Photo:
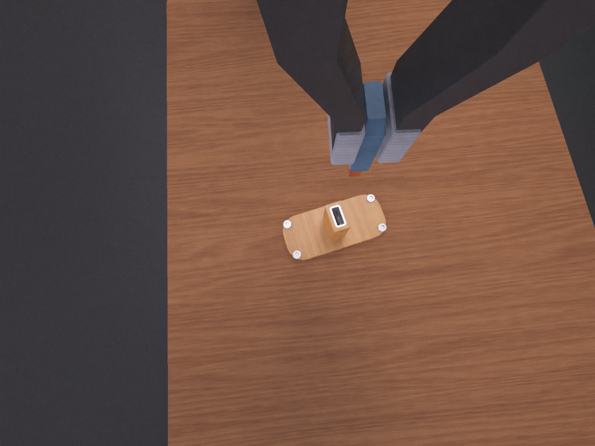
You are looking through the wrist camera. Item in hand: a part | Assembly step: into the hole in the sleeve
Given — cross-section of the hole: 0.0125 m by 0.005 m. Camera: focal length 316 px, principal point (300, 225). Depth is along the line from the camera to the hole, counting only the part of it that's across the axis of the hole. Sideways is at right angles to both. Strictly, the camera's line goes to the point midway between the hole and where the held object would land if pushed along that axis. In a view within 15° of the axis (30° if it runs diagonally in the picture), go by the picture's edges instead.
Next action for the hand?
Roll the part 15° counterclockwise, as seen from its top. Shift the part 1.7 mm right and 2.2 mm towards the camera. Then guide it straight in.
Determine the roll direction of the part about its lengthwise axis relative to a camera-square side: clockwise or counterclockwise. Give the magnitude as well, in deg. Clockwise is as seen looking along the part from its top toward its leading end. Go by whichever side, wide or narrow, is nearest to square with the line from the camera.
22° counterclockwise
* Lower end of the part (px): (352, 164)
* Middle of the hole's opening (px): (337, 216)
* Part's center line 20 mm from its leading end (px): (360, 141)
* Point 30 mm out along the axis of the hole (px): (343, 202)
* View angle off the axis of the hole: 16°
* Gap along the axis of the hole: 75.1 mm
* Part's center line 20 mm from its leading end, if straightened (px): (360, 141)
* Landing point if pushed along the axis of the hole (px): (336, 212)
